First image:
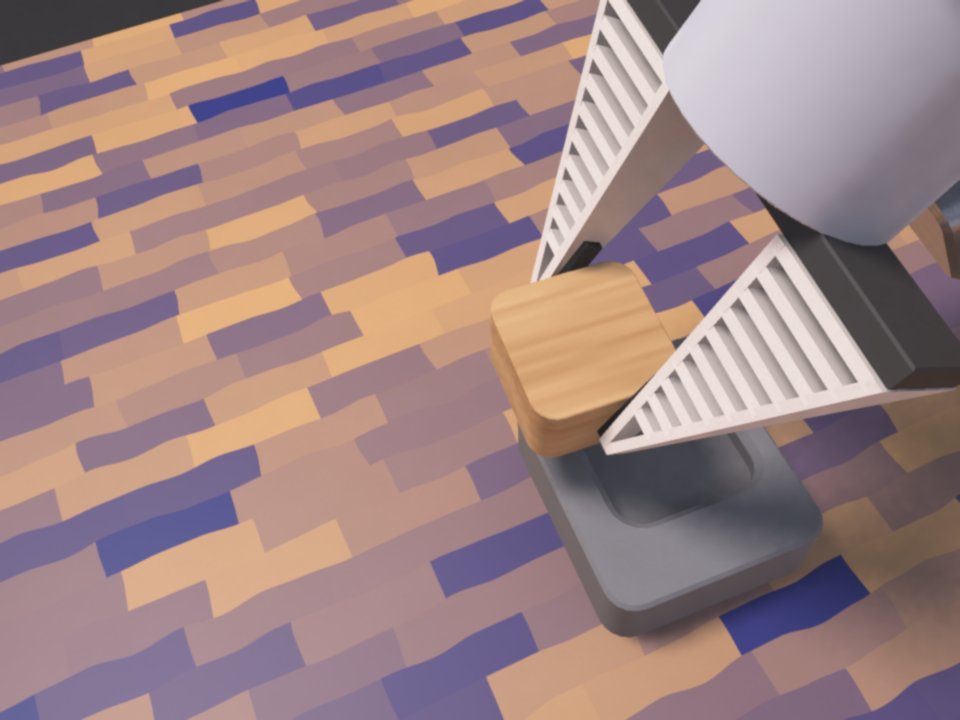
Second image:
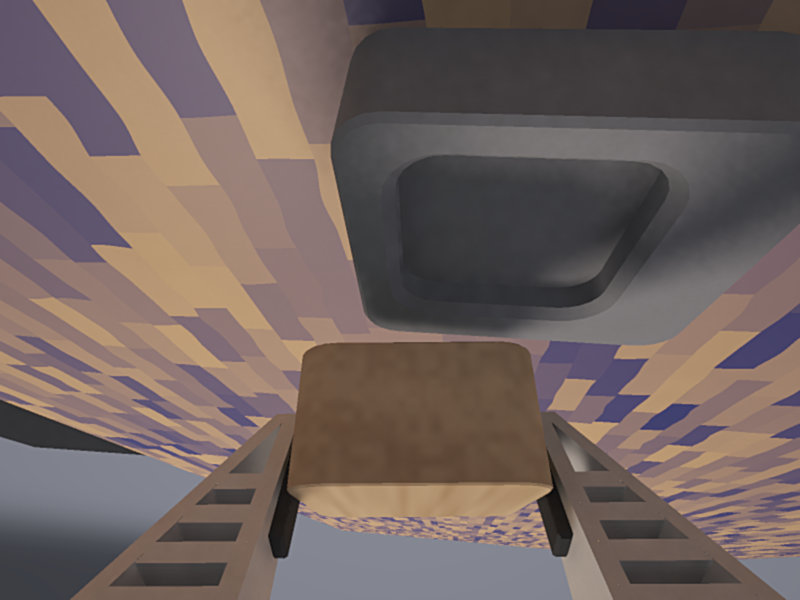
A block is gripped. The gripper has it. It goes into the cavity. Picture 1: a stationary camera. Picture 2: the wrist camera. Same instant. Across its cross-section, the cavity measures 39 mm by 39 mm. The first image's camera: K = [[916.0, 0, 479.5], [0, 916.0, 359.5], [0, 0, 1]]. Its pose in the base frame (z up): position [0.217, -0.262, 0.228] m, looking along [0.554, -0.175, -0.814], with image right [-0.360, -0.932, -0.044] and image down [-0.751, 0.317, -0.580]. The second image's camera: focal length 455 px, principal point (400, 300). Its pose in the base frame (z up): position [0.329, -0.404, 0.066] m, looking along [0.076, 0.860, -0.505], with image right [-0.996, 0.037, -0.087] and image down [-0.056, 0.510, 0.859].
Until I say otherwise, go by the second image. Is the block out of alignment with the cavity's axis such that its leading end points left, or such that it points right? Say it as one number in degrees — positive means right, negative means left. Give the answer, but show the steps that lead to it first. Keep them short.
Leading end at (414, 384)
20 mm back along its center line: (417, 501)
If it were straight, that would be at (406, 501)
The difference has a component of 11.2 px right
At about 6.12 px/mm, that's 11.2 / 6.12 = 1.8 mm
Its rear end leans asin(1.8 / 20) = 5° that way, so its leading end points left
Final answer: -5
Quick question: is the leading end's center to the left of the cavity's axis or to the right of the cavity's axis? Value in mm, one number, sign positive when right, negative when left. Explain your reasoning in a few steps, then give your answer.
Leading end at (414, 384), cavity at (512, 256)
Gap along the axis ≈ 17.2 mm
Pushed straight in, it lands at (420, 304)
Its miss has a component of 90.1 px left
Scale that way ≈ 5.41 px/mm
Offset = 90.1 / 5.41 = 16.7 mm
Final answer: -16.7
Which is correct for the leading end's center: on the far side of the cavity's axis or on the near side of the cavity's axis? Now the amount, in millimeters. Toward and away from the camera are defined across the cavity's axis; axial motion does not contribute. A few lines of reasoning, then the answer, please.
The second image: leading end at (414, 384), cavity at (512, 256)
The first image: leading end at (576, 379), cavity at (661, 439)
Let g be the gap along the axis, d the offset away from the second image's camera, and s the offset to the right in the second image
s ≈ -16.6 mm
In the second image it looks 22.4 mm out along the axis: 0.81 g + 0.58 d + 0.08 s = 22.4
In the first image it looks 9.8 mm out along the axis: 0.52 g - 0.58 d - 0.63 s = 9.8
Solving: g = 17.3 mm, d = 16.7 mm
Final answer: Far side, 16.7 mm
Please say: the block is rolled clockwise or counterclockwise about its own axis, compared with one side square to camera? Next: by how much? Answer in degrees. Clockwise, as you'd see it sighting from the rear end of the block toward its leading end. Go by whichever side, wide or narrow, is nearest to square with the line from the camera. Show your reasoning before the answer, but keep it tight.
Across its leading end, its midline runs from (315, 385) to (513, 384)
Square to the camera, that would run from (316, 386) to (514, 383)
So it's rolled about 1° clockwise
Final answer: Clockwise, 1°
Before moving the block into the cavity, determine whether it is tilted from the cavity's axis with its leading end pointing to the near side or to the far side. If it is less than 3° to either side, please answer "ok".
ok
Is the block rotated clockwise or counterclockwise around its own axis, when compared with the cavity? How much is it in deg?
Clockwise, 1°
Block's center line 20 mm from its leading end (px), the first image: (584, 336)
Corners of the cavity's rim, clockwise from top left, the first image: (562, 405), (691, 359), (767, 475), (627, 529)
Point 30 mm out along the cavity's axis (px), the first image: (676, 374)
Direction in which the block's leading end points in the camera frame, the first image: [0.00, 0.51, 0.86]
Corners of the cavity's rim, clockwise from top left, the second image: (391, 163), (693, 173), (593, 318), (401, 307)
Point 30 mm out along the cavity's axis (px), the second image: (521, 436)
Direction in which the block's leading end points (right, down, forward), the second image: [0.00, -0.86, 0.52]
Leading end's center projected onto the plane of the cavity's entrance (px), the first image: (574, 415)
